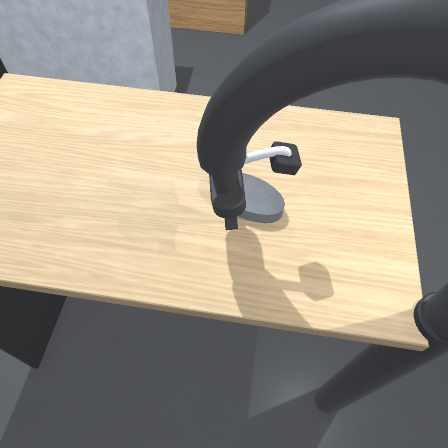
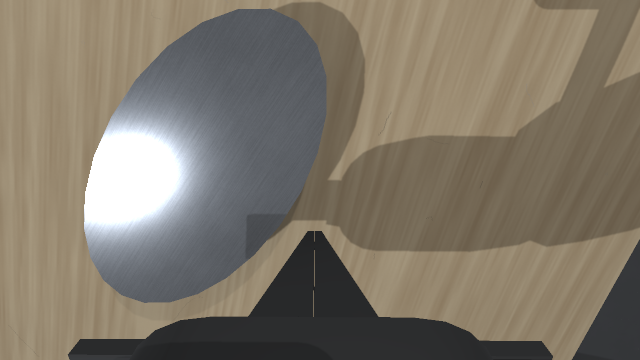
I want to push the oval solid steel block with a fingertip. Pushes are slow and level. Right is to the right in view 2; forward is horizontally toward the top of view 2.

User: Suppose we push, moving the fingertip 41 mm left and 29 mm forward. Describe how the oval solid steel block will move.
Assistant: It slides along with almost no turn.

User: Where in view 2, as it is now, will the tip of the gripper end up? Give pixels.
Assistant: (229, 180)

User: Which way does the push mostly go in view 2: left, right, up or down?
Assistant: left

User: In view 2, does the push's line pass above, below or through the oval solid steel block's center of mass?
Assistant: Through it
